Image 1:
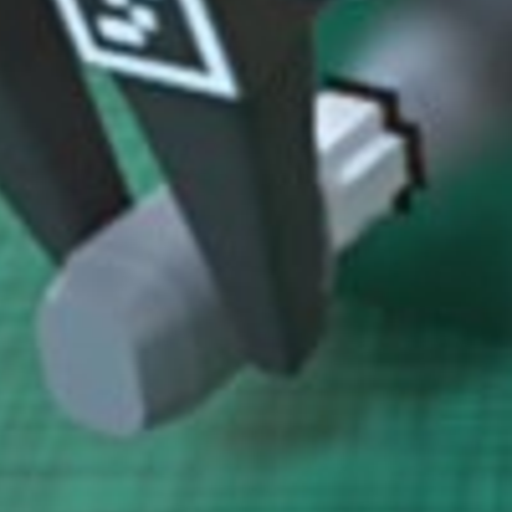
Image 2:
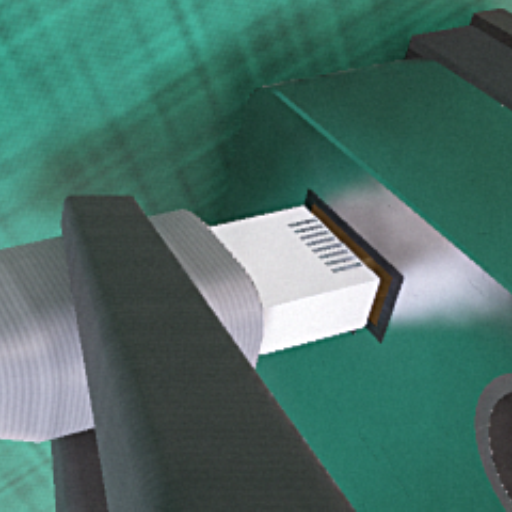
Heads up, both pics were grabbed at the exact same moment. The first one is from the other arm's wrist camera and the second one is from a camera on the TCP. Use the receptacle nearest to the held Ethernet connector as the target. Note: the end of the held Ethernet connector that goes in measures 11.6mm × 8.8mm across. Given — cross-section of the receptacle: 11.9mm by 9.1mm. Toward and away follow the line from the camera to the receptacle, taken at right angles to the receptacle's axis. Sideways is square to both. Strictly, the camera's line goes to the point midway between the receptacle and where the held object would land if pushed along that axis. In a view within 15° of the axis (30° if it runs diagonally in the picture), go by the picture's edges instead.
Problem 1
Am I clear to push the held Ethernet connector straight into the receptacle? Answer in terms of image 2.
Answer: Yes. It's lined up and straight, so guide it straight in.
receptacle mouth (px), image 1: [366, 143]
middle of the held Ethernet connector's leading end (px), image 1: [359, 148]
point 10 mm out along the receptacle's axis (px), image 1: [310, 188]
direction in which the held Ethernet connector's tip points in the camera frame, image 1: [0.61, -0.38, 0.70]
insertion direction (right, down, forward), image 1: [0.61, -0.38, 0.69]
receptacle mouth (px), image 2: [343, 262]
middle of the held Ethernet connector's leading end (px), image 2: [335, 263]
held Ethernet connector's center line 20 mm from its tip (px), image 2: [170, 304]
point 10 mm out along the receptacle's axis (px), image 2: [264, 282]
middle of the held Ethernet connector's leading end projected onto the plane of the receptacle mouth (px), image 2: [343, 261]
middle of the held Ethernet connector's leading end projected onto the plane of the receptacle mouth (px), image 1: [365, 143]
